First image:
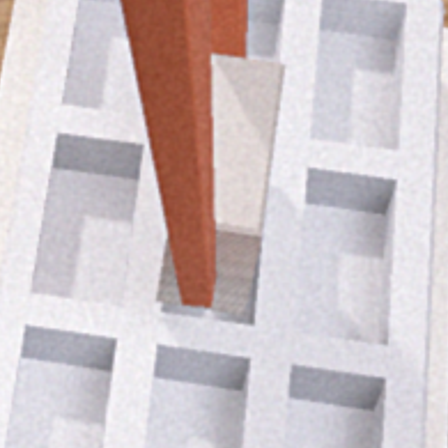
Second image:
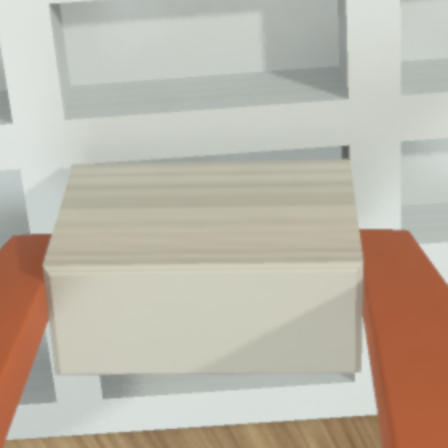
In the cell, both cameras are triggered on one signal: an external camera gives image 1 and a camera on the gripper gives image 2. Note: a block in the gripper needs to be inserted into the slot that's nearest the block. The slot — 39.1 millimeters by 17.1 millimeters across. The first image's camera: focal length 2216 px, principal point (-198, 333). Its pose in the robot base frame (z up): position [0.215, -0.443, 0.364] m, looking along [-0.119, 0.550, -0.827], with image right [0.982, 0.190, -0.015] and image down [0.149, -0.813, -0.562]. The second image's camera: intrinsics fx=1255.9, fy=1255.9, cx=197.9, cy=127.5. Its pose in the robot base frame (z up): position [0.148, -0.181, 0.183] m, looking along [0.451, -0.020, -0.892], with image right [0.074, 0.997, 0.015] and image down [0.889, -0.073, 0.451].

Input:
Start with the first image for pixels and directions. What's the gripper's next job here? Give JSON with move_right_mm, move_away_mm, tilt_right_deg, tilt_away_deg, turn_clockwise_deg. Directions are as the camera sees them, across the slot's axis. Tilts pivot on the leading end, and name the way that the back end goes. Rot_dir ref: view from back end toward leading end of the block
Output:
{"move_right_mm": 1.3, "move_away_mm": 0.2, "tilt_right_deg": 1, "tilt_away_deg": 4, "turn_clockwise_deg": -2}

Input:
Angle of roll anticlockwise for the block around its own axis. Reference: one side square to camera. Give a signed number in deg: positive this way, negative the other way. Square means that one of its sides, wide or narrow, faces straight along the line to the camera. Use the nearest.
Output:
2

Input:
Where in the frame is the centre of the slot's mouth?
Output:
(216, 235)

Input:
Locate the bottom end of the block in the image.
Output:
(211, 226)

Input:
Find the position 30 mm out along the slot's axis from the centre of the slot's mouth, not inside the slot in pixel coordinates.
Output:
(240, 133)

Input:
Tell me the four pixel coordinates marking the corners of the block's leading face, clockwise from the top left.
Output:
(186, 143), (260, 154), (238, 313), (160, 300)

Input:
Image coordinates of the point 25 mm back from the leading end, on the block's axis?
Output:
(227, 148)

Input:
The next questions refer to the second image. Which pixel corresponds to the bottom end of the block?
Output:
(213, 209)

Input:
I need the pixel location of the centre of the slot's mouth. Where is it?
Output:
(214, 208)

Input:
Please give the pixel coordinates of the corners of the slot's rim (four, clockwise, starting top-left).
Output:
(70, 165), (349, 145), (352, 249), (84, 268)

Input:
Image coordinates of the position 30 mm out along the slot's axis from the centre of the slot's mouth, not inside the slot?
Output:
(220, 333)

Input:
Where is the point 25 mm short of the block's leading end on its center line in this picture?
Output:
(205, 310)

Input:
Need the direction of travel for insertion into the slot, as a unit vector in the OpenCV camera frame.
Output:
[-0.01, -0.45, 0.89]

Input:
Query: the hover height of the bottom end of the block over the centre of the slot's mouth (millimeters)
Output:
2.6 mm

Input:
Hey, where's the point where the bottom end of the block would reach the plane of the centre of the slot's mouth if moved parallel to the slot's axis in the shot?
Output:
(212, 200)

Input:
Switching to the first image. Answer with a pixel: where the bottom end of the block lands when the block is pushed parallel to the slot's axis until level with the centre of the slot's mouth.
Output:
(209, 234)

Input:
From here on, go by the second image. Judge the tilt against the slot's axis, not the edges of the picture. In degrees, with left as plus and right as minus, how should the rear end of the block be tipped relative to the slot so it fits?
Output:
-4°

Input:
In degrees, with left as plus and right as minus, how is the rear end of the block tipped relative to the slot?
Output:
+4°
